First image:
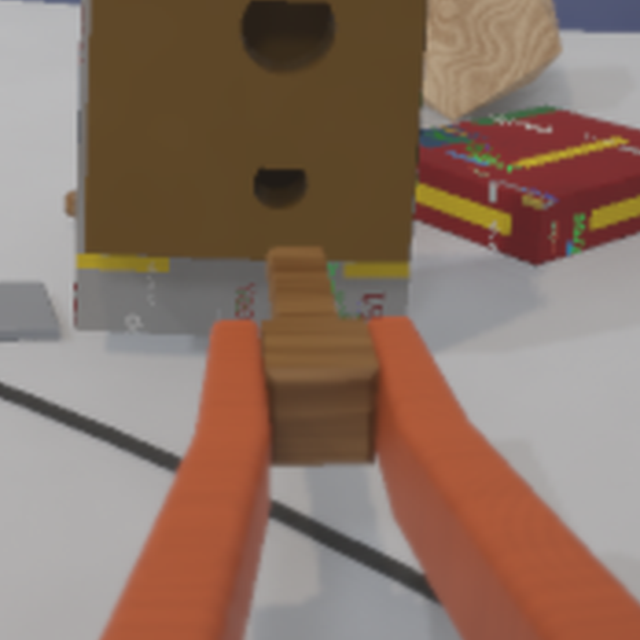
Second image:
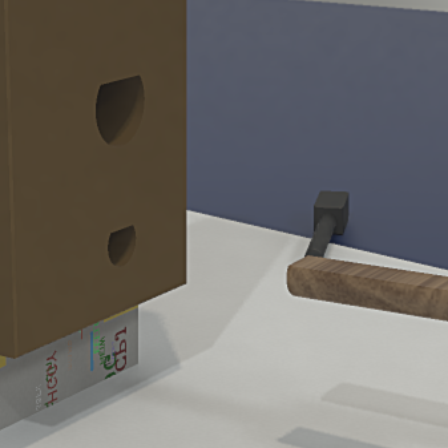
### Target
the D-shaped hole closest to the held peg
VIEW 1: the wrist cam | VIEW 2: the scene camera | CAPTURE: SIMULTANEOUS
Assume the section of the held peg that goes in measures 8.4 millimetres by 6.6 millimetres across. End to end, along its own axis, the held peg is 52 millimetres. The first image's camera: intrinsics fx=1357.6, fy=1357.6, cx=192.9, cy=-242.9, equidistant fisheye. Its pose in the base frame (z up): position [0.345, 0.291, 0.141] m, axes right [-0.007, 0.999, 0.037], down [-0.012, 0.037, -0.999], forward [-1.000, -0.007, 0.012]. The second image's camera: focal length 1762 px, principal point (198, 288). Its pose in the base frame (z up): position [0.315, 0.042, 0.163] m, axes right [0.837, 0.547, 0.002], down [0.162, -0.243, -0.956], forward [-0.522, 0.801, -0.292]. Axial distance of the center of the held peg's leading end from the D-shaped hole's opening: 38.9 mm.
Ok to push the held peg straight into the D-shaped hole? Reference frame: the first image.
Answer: No. Roll the held peg 2.1° clockwise, as seen from its rear end. Then push it straight in.
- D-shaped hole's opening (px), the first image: (280, 184)
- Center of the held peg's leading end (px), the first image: (296, 263)
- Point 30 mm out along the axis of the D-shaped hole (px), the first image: (291, 244)
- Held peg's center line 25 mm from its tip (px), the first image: (306, 328)
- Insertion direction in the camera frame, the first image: [0.01, 0.01, 1.00]
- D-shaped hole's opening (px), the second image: (122, 243)
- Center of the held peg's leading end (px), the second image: (298, 273)
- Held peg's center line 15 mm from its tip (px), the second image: (372, 284)
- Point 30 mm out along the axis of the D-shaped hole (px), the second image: (256, 267)
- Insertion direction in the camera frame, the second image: [-0.84, -0.16, 0.52]
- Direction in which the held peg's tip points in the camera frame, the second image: [-0.83, -0.14, 0.54]
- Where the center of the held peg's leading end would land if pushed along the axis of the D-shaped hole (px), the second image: (122, 241)
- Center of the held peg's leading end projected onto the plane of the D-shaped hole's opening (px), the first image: (280, 182)

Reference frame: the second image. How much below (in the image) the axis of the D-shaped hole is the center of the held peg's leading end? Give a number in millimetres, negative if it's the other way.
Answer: -0.4

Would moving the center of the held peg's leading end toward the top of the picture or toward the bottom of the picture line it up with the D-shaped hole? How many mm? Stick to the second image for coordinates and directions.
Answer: 0.4 mm down
